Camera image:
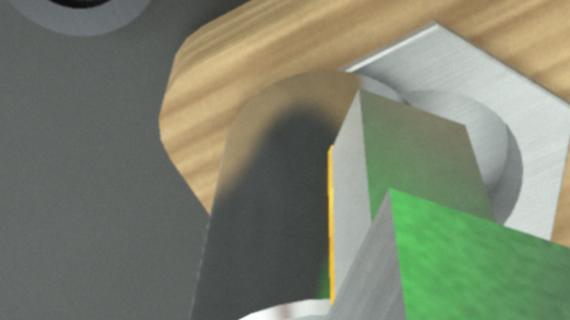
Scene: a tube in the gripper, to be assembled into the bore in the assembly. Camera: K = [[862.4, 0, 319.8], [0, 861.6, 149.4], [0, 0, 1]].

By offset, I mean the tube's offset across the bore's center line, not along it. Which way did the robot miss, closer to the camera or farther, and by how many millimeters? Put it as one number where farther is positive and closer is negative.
-7.5 mm
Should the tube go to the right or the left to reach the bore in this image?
The right
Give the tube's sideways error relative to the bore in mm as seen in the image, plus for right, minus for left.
-13.8 mm
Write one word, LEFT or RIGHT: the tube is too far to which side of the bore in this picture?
LEFT
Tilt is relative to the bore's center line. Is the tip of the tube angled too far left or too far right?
Too far right
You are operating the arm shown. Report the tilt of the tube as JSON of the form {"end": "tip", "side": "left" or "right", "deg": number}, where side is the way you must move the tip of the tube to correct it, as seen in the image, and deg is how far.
{"end": "tip", "side": "left", "deg": 3}
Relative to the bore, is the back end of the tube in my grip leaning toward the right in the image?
No
